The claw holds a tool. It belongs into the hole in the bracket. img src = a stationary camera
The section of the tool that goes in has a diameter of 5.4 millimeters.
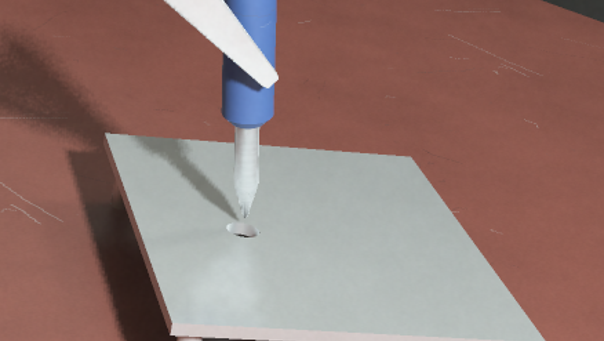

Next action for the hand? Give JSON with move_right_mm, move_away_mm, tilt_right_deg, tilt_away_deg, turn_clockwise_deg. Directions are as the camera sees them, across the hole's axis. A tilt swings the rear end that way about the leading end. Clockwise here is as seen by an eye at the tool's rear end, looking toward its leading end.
{"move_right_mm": 0.1, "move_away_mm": -1.3, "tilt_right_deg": 8, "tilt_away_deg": 5, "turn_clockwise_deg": 0}
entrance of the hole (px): (243, 230)
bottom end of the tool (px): (245, 217)
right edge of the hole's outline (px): (259, 233)
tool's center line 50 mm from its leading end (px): (249, 6)
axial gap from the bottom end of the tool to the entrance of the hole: 3 mm
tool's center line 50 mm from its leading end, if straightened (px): (284, 3)
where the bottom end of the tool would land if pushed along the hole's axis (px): (243, 227)
